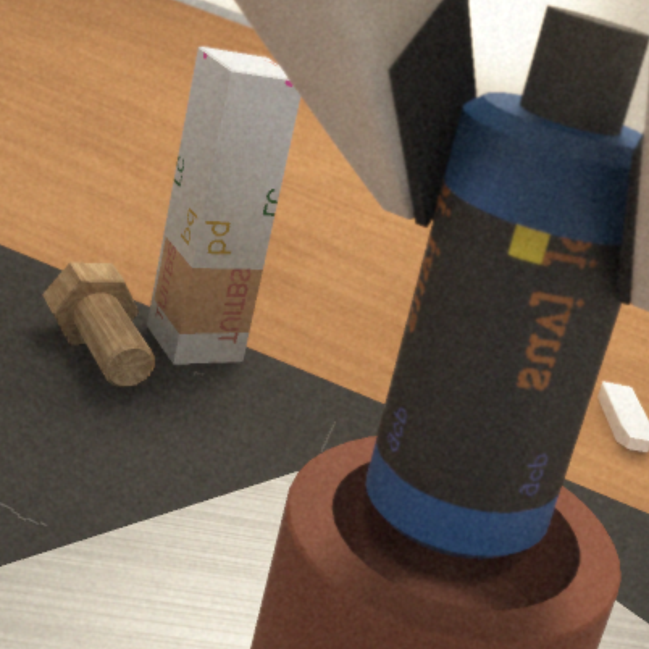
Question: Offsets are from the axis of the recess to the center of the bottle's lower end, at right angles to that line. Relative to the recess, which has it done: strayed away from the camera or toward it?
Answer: away

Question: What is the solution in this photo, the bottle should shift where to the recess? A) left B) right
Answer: B
